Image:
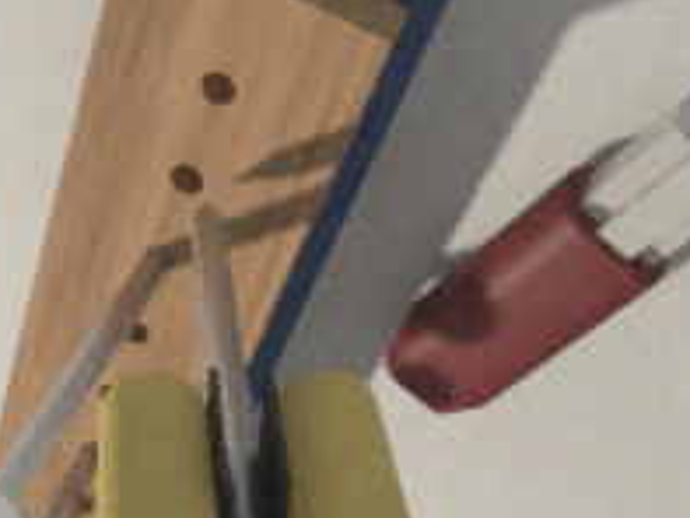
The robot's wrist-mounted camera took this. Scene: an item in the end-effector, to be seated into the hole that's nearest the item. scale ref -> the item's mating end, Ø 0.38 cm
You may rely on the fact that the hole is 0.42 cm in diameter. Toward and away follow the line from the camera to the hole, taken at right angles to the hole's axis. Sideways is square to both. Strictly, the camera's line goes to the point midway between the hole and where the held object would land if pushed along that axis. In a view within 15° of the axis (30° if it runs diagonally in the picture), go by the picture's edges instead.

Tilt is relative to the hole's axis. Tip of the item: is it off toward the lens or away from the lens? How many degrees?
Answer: Away from the lens, 22°

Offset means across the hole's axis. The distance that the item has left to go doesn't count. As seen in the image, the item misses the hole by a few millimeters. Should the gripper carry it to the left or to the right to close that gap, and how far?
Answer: To the left, 3.3 mm

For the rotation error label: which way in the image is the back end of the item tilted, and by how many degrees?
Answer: Right, 15°

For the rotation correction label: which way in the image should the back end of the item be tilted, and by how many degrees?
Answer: Left, 15°
